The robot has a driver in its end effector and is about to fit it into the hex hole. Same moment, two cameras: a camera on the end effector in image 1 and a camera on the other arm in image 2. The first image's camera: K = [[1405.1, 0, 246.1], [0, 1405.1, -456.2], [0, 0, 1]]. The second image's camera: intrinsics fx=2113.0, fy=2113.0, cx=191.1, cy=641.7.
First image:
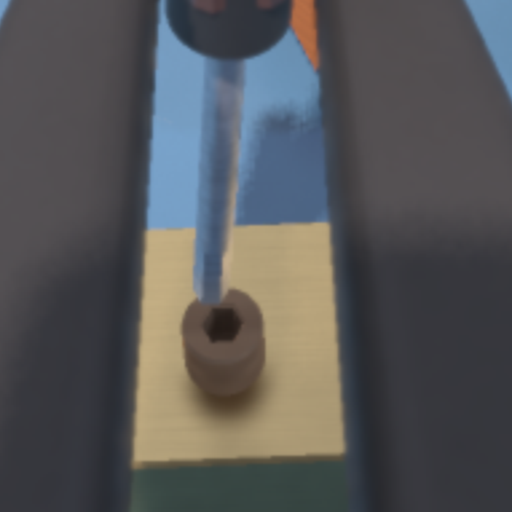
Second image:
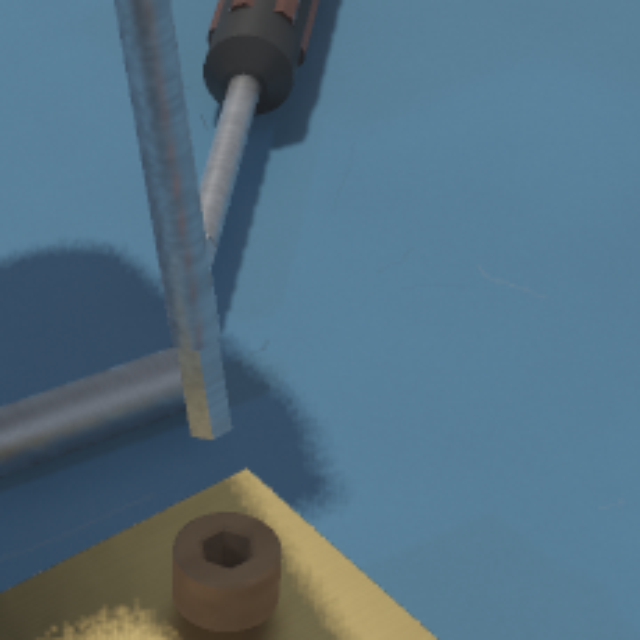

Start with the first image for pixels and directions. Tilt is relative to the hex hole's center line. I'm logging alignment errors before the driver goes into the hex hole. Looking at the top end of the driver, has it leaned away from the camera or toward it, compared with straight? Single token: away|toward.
toward
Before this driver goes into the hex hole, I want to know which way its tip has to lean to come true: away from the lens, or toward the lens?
Toward the lens
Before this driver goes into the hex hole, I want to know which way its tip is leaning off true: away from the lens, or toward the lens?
Away from the lens
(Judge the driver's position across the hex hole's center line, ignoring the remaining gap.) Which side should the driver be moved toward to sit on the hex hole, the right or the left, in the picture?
right
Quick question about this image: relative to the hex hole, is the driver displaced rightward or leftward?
It's displaced leftward.
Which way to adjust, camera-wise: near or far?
Far.
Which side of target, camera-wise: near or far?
Near.
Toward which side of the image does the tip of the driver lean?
Left
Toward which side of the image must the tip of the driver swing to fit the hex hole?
Right
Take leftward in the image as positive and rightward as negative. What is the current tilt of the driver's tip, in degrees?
5°
